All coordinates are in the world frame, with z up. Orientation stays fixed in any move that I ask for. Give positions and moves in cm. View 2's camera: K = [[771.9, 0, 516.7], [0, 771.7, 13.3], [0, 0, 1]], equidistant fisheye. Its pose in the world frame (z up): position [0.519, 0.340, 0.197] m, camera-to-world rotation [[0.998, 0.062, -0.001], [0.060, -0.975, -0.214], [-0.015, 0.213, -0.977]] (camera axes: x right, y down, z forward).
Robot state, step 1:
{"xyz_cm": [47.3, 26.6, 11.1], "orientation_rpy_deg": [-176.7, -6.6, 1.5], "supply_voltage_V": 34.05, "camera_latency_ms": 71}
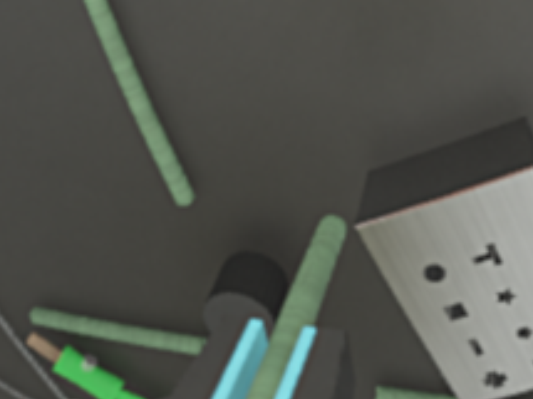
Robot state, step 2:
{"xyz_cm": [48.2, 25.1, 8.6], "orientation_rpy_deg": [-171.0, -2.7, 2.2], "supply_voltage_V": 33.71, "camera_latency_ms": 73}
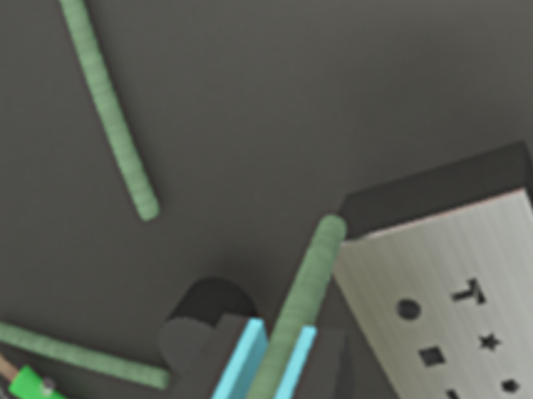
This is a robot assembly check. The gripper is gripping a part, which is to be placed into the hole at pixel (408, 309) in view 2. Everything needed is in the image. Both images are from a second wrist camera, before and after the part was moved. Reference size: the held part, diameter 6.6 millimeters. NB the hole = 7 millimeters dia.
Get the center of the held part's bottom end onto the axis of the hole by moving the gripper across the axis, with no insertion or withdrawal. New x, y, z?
[50.0, 22.7, 8.6]
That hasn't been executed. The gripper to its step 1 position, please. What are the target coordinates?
[47.3, 26.6, 11.1]
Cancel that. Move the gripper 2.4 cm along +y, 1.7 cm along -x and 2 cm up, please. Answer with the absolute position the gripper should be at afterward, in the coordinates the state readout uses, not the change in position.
[46.5, 27.5, 10.6]
